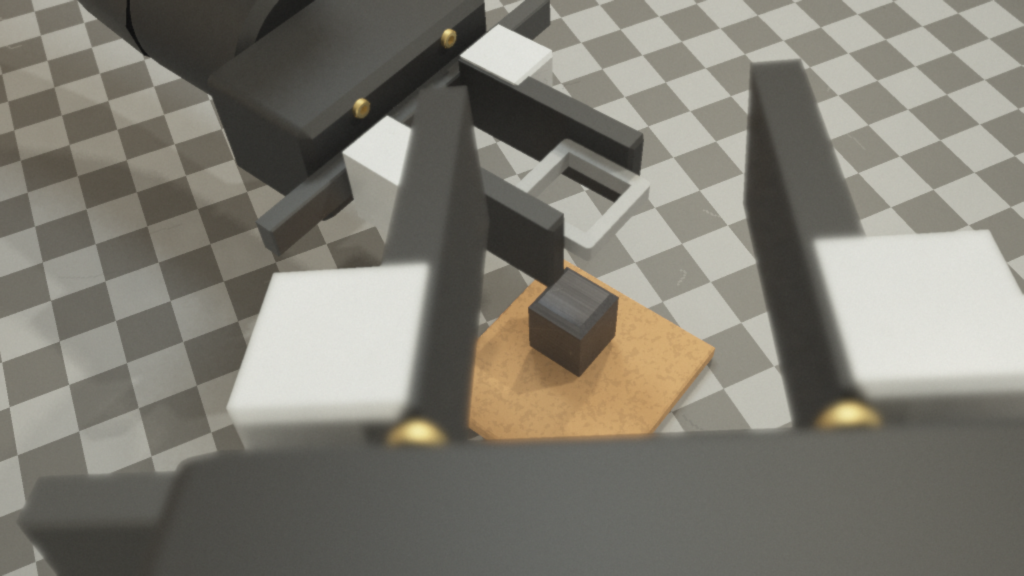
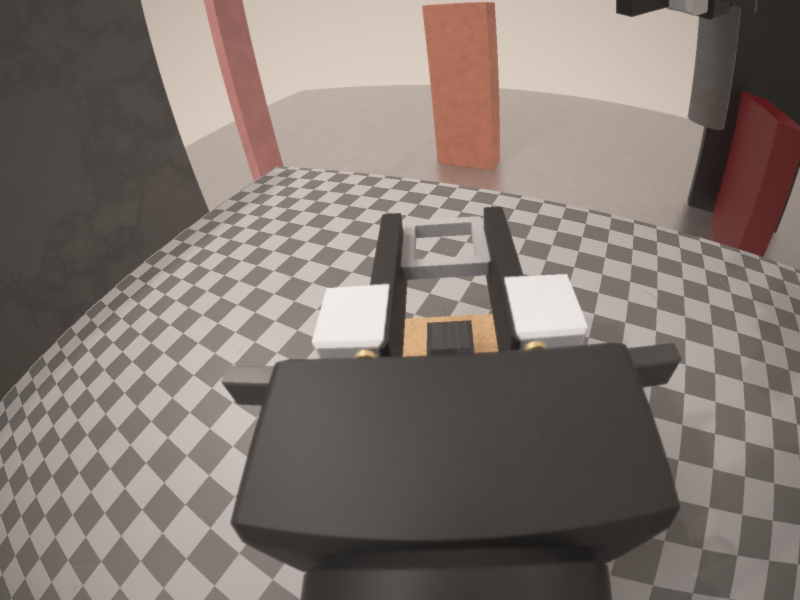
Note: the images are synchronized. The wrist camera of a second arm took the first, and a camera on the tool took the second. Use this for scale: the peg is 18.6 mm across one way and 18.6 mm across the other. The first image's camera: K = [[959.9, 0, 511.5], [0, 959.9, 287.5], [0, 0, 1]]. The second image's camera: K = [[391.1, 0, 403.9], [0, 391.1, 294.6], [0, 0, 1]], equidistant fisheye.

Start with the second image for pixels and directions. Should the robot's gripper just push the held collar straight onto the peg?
Yes. It's lined up and straight, so push it straight on.
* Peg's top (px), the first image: [573, 298]
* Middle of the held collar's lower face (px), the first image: [576, 205]
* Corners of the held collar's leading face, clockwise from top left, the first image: [502, 213], [565, 151], [650, 197], [588, 263]
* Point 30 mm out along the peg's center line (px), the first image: [575, 230]
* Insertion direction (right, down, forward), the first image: [0.03, 0.60, 0.80]
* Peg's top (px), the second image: [449, 334]
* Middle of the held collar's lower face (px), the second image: [445, 252]
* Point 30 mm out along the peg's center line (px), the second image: [446, 275]
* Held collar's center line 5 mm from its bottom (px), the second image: [444, 240]
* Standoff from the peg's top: 40 mm
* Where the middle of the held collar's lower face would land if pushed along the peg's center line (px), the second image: [449, 334]
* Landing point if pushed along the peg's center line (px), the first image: [574, 298]
